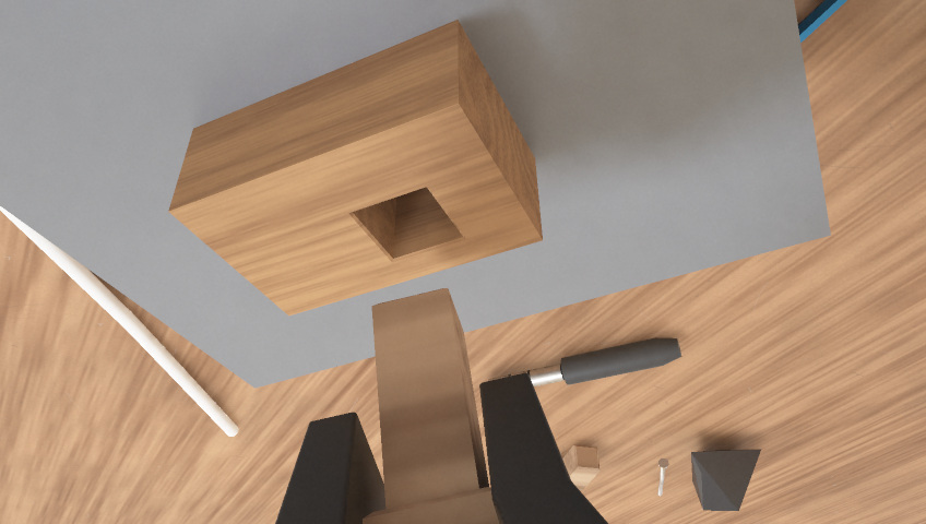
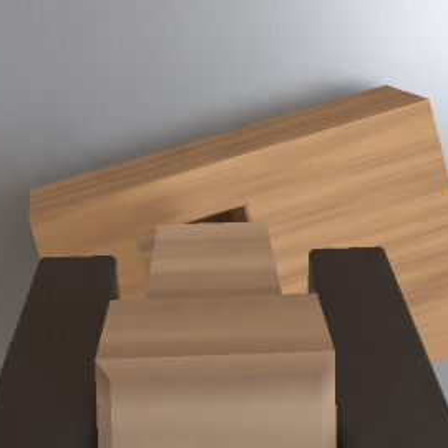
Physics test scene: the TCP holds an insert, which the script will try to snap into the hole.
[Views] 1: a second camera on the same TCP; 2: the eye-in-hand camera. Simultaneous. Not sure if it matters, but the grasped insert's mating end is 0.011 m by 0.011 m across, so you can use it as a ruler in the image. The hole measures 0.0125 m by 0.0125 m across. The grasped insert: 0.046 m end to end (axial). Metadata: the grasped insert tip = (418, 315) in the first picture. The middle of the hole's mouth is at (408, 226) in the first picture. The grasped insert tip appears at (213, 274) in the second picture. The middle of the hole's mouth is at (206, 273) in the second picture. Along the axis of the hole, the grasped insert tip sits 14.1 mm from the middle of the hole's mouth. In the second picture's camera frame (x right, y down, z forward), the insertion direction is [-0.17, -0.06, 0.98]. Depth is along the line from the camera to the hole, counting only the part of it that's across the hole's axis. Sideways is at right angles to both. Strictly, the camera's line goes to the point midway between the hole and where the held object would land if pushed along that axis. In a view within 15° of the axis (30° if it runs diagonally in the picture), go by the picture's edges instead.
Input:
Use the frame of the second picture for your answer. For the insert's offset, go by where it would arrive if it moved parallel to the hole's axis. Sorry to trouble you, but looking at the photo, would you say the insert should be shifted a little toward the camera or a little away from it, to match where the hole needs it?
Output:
away

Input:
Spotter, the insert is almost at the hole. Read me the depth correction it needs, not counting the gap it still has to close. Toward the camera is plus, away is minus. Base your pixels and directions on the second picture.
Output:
-3.7 mm
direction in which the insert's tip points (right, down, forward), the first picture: [-0.13, -0.74, 0.66]
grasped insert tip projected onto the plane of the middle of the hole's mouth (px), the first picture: (421, 240)

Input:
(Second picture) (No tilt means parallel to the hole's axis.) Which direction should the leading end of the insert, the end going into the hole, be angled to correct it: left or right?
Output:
left

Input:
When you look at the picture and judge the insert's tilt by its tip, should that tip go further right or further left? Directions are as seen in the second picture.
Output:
The tip should go further left.
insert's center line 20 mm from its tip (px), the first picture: (433, 438)
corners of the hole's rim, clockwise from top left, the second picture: (138, 238), (244, 205), (272, 308), (168, 342)

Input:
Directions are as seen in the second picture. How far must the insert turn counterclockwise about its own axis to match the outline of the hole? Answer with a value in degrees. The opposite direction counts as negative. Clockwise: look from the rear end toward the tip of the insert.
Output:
14

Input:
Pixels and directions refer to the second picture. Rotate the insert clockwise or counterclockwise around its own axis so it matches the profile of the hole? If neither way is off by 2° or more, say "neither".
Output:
counterclockwise
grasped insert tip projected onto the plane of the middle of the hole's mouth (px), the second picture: (196, 243)
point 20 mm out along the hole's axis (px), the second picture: (233, 324)
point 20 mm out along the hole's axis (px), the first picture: (403, 337)
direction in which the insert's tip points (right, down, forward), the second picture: [-0.04, -0.10, 0.99]
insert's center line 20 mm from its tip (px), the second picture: (215, 340)

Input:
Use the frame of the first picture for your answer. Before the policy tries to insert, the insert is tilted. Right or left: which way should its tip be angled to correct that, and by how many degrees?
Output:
Right, 7 degrees

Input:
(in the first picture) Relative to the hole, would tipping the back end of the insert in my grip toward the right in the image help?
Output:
No
